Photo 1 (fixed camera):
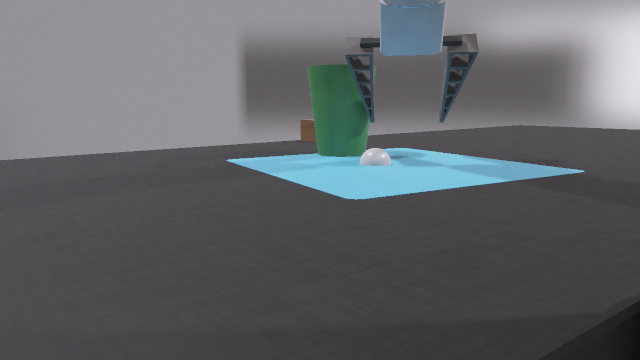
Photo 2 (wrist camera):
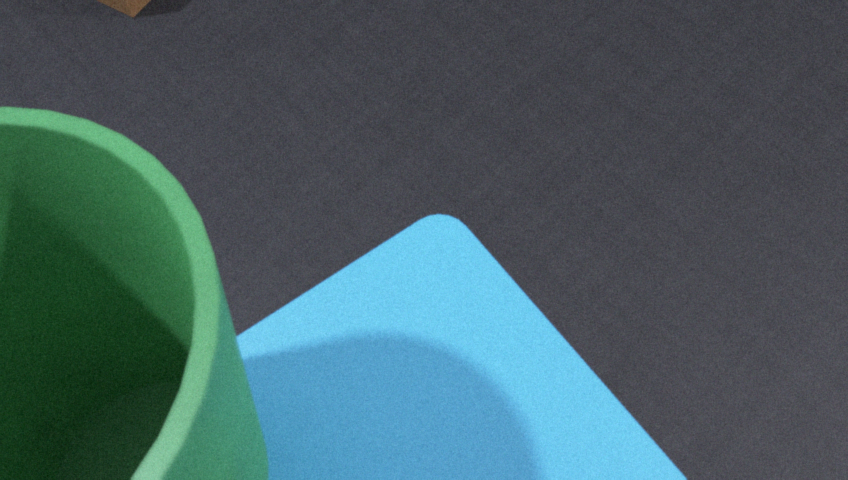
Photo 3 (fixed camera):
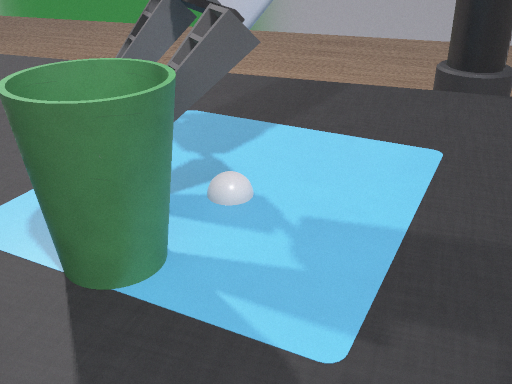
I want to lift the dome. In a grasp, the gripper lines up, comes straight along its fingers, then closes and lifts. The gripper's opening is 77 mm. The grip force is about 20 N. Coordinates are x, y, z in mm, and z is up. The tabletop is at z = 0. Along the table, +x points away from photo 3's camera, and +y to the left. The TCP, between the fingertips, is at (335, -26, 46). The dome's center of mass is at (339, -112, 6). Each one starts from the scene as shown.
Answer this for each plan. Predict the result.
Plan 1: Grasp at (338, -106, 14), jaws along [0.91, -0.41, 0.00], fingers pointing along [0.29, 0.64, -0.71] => It slips out of the fingers as they lift.
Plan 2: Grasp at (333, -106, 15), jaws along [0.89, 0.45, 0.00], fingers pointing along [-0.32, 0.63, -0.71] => It slips out of the fingers as they lift.
